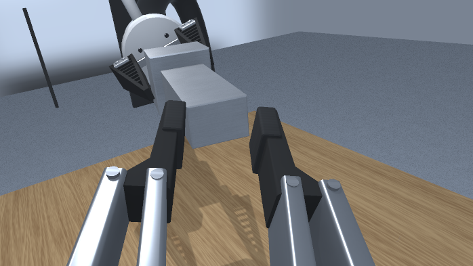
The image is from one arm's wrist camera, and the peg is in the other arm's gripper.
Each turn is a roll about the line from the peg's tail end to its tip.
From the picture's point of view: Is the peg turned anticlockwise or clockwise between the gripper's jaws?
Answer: Clockwise

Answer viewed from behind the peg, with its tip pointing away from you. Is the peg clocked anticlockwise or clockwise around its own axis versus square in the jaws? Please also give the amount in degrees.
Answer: 20° anticlockwise

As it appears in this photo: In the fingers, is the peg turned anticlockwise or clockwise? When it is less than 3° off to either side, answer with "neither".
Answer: Clockwise

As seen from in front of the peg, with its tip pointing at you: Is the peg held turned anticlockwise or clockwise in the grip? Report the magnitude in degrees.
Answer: 20° clockwise
